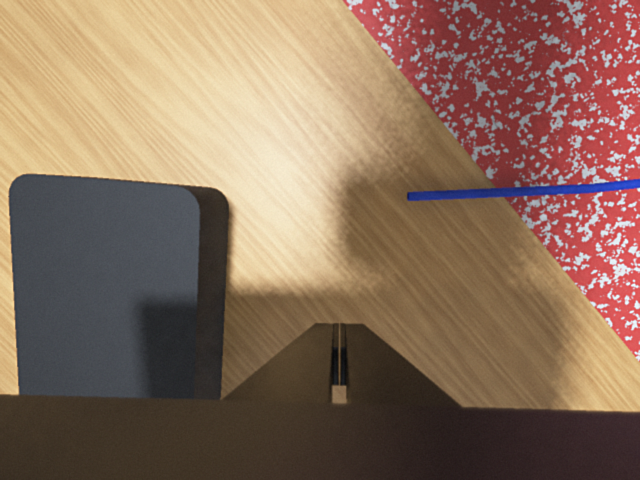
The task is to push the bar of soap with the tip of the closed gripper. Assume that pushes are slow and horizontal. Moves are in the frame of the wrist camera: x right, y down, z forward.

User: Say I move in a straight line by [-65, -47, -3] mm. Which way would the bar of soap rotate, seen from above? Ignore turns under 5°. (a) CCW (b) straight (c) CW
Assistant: a

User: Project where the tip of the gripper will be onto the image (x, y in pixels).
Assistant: [137, 196]

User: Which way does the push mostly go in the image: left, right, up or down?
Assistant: left
